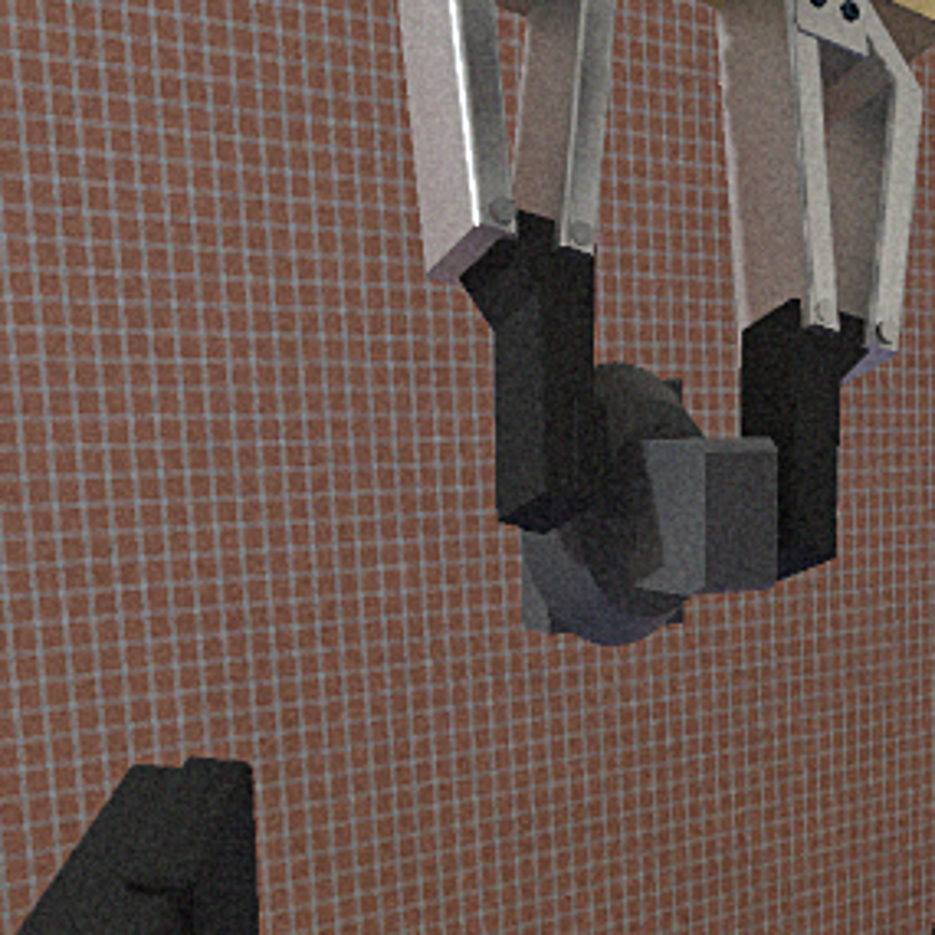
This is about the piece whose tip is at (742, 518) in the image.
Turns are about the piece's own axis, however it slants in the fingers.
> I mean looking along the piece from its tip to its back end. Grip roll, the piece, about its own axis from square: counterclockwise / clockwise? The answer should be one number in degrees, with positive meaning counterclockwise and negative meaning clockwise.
+14
